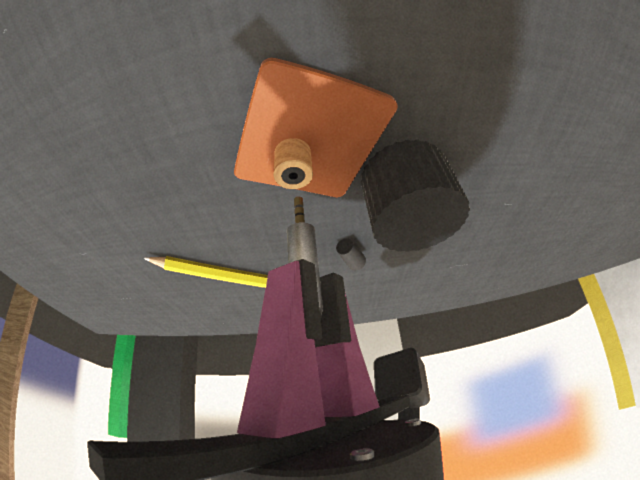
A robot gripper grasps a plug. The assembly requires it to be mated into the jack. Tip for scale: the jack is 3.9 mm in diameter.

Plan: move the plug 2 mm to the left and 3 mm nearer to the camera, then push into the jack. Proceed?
Not yet. Swing the plug's back end 7 deg nearer to the camera, pivoting on its tip. Then make that move, and push it straight in.
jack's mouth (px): (293, 175)
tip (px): (298, 198)
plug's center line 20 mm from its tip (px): (301, 244)
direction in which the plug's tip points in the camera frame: [-0.10, -0.88, 0.46]
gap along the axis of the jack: 10 mm
